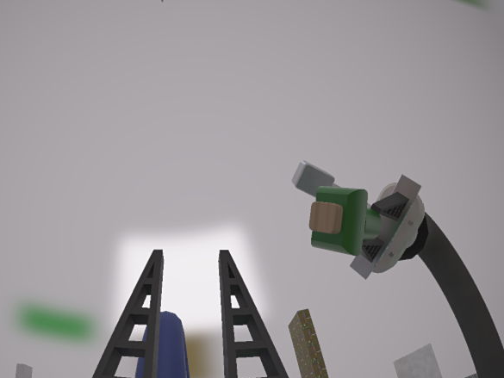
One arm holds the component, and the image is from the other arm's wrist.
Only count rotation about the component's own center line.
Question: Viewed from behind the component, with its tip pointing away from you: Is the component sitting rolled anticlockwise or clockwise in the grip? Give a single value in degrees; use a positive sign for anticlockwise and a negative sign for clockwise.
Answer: -25

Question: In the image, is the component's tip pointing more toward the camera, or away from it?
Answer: toward
